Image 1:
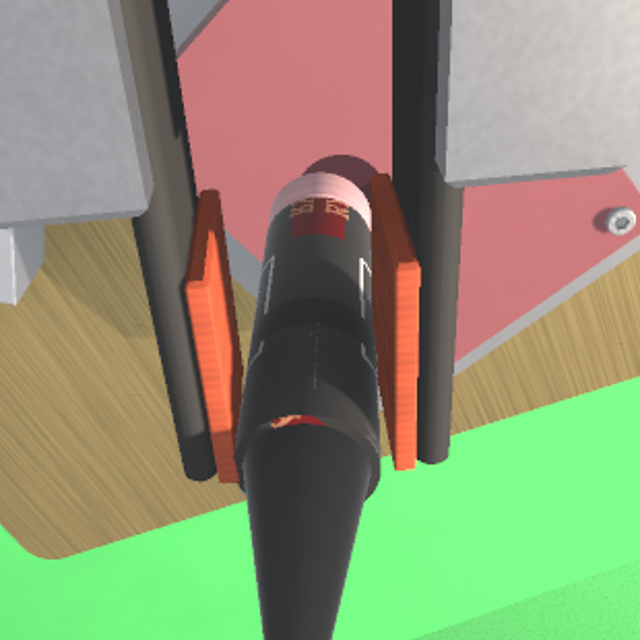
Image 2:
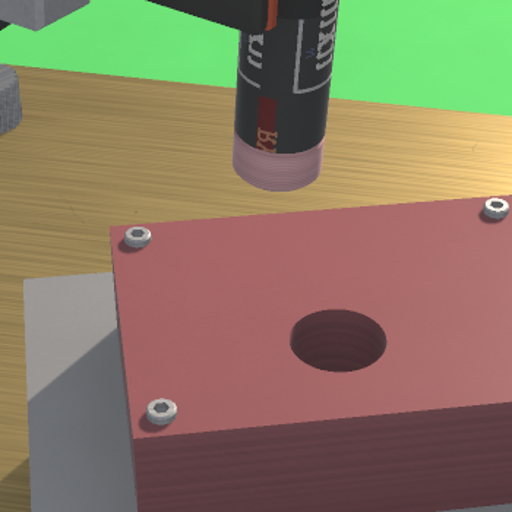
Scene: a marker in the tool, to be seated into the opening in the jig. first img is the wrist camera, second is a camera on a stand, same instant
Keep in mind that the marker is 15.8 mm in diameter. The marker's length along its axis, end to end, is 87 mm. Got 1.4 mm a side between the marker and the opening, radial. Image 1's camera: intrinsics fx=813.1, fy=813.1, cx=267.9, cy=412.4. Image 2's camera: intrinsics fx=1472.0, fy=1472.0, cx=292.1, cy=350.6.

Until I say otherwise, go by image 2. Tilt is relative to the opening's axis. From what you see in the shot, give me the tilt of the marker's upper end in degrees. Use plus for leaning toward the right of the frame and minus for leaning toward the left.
3°

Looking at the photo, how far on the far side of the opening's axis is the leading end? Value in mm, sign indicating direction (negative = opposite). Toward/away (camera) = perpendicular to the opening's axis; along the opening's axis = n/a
4.1

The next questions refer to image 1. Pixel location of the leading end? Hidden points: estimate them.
(320, 217)

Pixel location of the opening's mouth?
(340, 200)

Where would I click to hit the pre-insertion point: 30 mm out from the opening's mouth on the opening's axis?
(339, 271)

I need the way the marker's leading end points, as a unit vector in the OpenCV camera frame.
[0.07, -0.67, 0.74]

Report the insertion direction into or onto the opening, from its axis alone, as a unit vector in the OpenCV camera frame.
[0.08, -0.61, 0.79]

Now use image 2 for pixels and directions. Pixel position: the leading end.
(276, 168)

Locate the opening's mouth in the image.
(337, 339)

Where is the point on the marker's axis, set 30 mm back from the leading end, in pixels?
(288, 17)

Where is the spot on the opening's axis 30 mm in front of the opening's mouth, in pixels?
(344, 210)

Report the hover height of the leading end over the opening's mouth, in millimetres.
35.6 mm

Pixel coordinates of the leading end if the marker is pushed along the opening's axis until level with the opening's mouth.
(274, 324)

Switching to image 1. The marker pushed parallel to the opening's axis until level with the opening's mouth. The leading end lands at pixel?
(325, 138)

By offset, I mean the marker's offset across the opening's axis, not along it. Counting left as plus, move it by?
-3.4 mm

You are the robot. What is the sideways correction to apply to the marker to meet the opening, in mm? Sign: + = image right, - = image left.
+3.4 mm
